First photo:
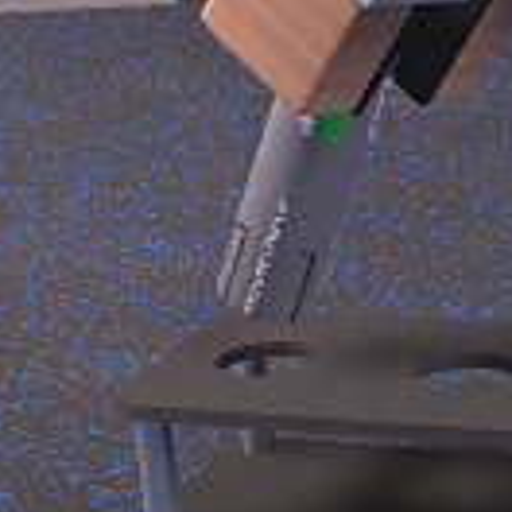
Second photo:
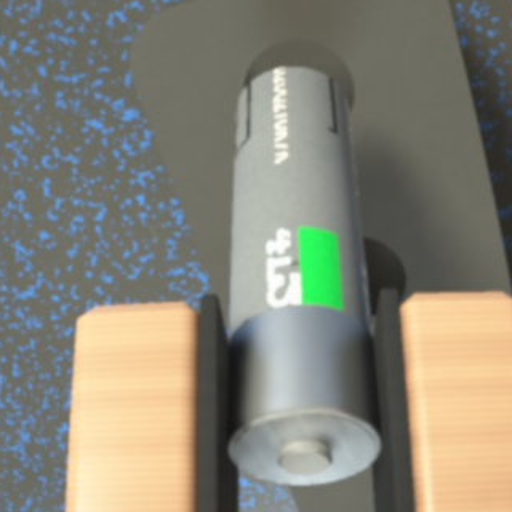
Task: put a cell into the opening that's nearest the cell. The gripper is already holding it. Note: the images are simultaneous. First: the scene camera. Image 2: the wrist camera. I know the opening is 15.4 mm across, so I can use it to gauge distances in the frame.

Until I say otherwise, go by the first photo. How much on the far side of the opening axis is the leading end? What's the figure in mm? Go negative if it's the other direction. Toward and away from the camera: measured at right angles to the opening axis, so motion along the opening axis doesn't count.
0.0

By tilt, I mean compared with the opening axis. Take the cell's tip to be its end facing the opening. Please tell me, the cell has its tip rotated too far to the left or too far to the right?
Too far to the left.

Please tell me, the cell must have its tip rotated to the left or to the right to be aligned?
To the right.

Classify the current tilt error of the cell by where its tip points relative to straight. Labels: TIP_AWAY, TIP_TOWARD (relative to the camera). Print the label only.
TIP_AWAY

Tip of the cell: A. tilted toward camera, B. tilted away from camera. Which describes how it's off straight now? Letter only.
B
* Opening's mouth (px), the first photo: (268, 358)
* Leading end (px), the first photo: (263, 299)
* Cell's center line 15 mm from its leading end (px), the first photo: (293, 208)
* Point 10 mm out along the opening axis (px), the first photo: (263, 293)
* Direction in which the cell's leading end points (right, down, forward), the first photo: [-0.34, 0.85, 0.41]
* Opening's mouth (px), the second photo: (299, 92)
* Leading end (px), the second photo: (292, 110)
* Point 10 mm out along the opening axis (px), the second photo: (291, 111)
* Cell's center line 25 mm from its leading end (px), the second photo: (297, 250)
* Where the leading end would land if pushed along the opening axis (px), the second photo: (298, 92)
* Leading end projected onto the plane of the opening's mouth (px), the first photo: (268, 358)
